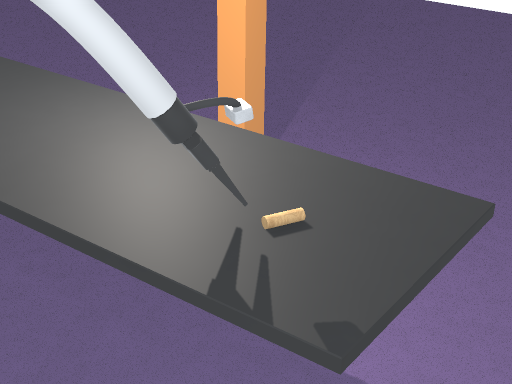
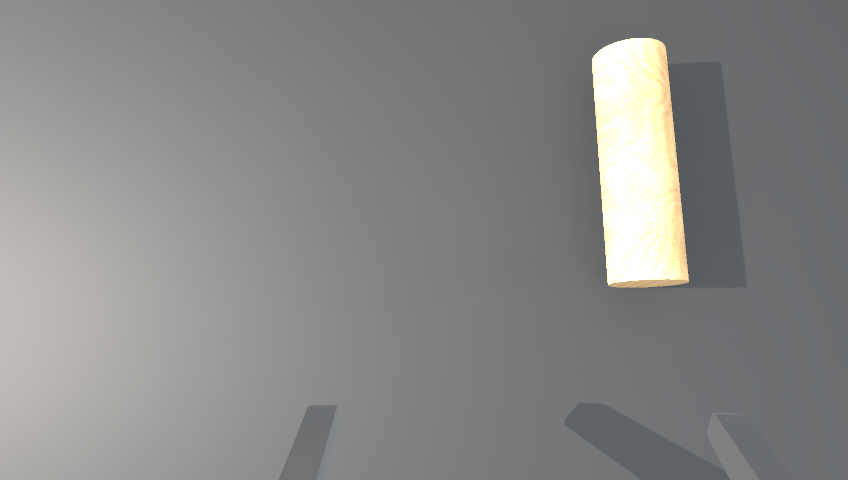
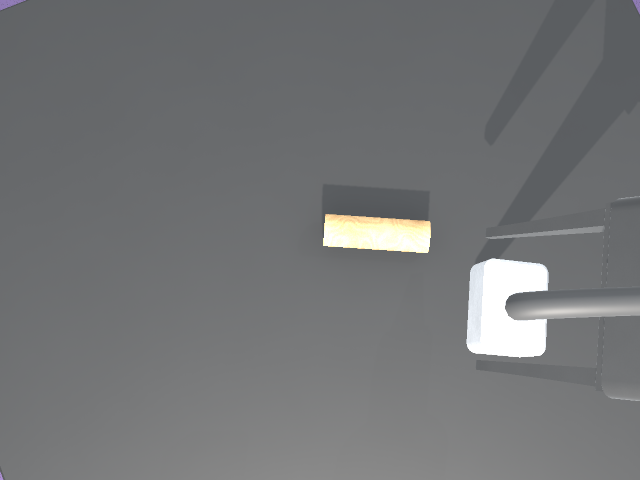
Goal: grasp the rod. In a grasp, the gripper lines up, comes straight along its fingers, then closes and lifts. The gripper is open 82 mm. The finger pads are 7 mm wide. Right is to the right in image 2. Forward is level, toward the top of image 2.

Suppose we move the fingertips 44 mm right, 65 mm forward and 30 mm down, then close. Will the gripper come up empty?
Yes.

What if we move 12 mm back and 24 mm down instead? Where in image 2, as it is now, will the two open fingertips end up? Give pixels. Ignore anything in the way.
(354, 452) and (670, 460)

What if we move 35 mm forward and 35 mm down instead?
(363, 278) and (643, 281)

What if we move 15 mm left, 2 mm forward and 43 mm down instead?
(316, 390) and (591, 396)

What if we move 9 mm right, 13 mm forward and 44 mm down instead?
(397, 353) and (668, 357)
